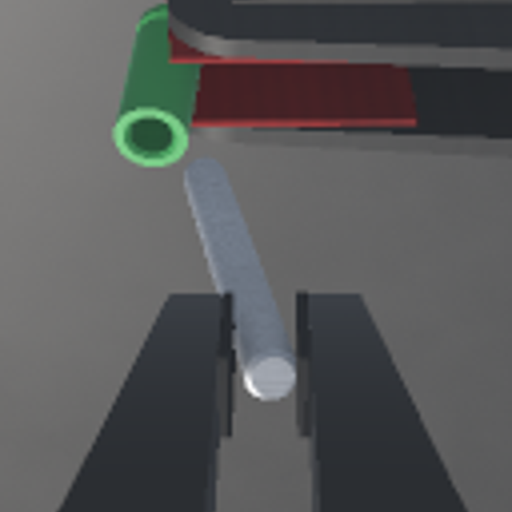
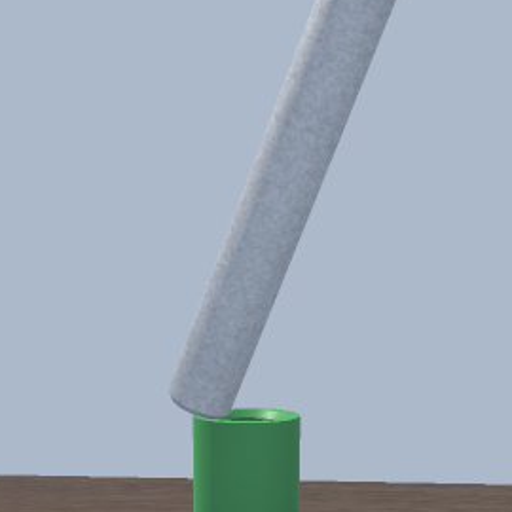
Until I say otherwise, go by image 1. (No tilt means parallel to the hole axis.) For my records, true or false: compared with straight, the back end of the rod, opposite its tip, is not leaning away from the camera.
True
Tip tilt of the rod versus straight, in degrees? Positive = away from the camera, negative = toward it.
+23°
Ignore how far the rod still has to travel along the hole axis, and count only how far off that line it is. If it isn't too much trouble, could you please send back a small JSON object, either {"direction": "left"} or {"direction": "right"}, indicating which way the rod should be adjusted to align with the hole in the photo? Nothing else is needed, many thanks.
{"direction": "left"}
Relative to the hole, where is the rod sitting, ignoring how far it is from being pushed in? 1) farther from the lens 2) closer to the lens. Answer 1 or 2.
1
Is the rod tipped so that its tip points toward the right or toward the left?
Its tip points toward the left.
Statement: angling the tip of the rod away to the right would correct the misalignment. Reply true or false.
true
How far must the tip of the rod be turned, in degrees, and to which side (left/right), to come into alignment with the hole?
9 degrees, right
